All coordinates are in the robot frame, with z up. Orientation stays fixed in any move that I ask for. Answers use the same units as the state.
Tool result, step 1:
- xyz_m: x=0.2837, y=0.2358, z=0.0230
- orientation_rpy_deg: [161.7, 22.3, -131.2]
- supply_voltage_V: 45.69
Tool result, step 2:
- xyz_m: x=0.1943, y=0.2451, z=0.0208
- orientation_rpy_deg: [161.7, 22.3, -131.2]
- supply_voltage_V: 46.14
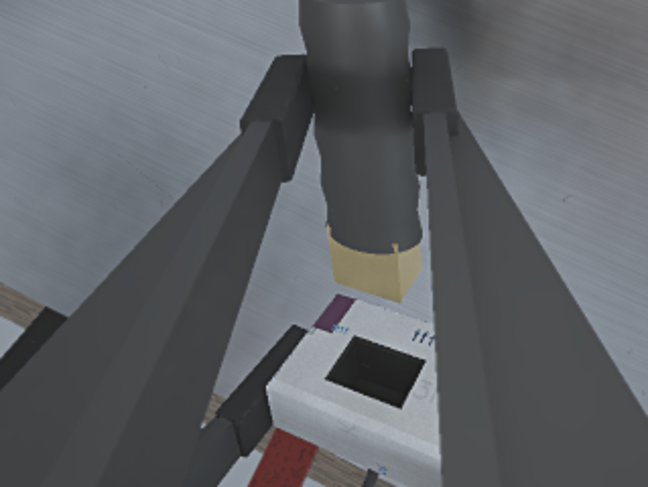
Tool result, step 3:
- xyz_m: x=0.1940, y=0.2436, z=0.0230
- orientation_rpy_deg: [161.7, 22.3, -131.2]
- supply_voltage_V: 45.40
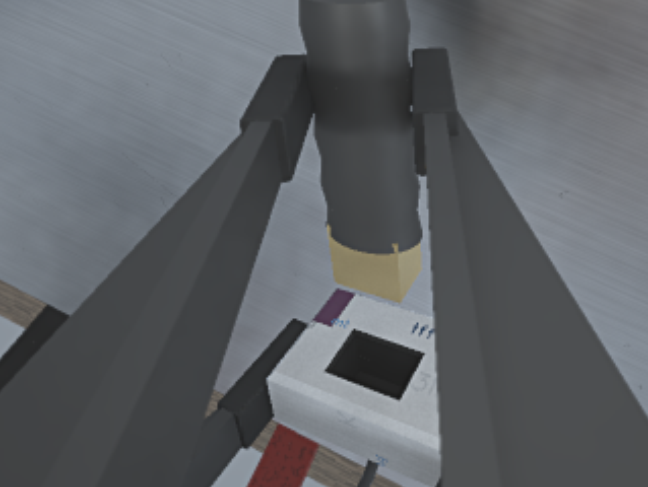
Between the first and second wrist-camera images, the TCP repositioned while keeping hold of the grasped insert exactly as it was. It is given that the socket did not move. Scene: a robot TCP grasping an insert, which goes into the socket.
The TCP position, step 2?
x=0.1943, y=0.2451, z=0.0208
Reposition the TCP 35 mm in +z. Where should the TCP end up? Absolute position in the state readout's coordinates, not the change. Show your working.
Now at x=0.1940, y=0.2436, z=0.0230
Move by x=0.0000, y=0.0000, z=0.0350
x: 0.1940 + 0.0000 = 0.1940
y: 0.2436 + 0.0000 = 0.2436
z: 0.0230 + 0.0350 = 0.0580
Final answer: x=0.1940, y=0.2436, z=0.0580
